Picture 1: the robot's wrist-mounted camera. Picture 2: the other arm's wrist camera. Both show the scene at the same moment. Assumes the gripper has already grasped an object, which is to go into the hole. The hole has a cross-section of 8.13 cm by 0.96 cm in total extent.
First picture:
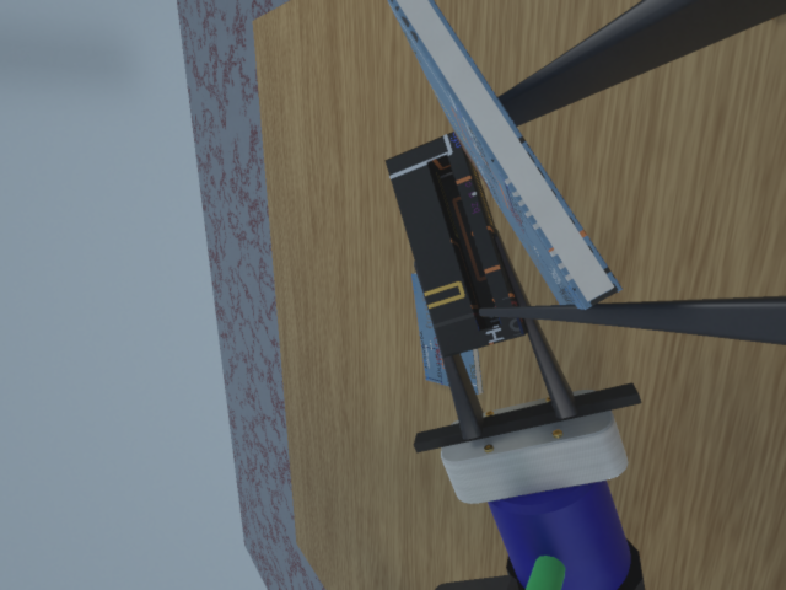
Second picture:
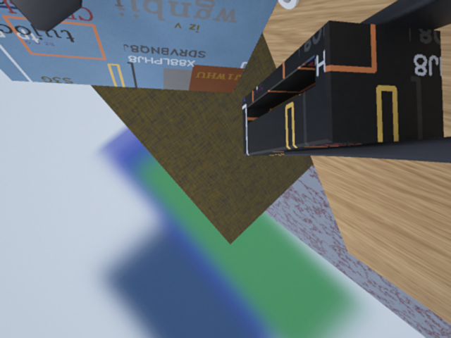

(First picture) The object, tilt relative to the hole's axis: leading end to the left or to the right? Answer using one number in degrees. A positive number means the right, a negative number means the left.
-1
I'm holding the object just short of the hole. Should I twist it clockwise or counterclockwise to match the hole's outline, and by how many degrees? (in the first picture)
Clockwise, 13 degrees.
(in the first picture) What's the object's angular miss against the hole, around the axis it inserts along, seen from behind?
13 degrees counterclockwise
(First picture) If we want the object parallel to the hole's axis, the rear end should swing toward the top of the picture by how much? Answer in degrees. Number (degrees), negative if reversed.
1
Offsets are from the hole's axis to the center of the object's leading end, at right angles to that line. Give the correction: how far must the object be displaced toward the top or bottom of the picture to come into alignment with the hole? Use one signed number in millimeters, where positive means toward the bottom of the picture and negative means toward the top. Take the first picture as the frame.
+6.3 mm
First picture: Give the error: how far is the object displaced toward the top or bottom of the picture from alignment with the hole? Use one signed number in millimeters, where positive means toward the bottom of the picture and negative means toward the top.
-6.3 mm
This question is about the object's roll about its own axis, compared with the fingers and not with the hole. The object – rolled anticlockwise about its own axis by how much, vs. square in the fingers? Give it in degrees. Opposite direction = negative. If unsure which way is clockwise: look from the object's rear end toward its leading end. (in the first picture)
27
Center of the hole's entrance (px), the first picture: (462, 240)
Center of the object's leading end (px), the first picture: (517, 220)
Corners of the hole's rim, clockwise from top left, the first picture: (427, 161), (446, 153), (500, 324), (479, 330)
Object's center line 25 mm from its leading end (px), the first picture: (514, 209)
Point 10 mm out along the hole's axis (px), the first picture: (458, 237)
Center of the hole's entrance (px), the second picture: (269, 100)
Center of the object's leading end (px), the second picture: (252, 44)
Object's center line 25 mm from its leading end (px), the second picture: (199, 39)
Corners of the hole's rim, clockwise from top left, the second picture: (245, 108), (314, 56), (315, 85), (246, 123)
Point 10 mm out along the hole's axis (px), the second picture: (249, 99)
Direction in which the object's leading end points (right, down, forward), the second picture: [0.98, 0.00, 0.22]
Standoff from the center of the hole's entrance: 8.2 mm
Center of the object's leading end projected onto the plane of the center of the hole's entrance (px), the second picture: (269, 46)
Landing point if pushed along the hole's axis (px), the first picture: (519, 223)
